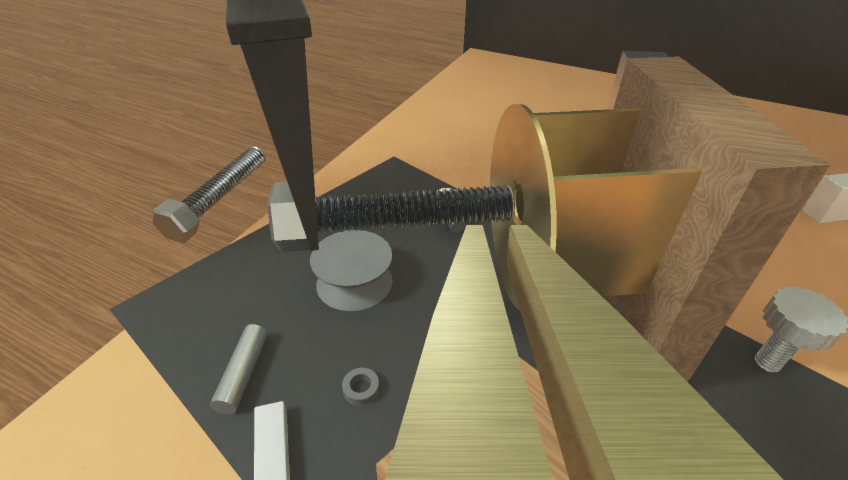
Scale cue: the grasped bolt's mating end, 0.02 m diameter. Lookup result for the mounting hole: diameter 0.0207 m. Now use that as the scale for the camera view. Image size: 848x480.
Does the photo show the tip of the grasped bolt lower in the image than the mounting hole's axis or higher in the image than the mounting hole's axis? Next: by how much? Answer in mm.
0.0 mm
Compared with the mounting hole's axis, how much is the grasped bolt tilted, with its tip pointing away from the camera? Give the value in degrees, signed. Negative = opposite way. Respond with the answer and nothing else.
0
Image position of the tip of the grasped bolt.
(510, 203)
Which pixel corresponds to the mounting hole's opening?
(516, 202)
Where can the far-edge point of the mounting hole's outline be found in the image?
(511, 202)
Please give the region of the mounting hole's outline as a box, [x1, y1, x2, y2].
[511, 183, 522, 221]
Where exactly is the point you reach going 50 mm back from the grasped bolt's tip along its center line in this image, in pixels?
(416, 208)
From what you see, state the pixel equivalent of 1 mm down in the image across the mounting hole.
1.9
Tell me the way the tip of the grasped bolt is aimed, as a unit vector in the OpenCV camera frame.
[0.99, -0.07, 0.09]
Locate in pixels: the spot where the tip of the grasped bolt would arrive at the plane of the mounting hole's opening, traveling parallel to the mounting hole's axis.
(516, 202)
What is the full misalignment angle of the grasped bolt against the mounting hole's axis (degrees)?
0 degrees
